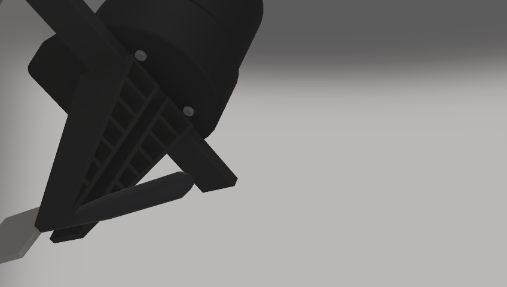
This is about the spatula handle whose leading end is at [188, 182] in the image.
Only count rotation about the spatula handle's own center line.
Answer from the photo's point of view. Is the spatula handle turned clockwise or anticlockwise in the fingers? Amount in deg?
Clockwise, 7°
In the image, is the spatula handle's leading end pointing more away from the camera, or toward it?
Toward
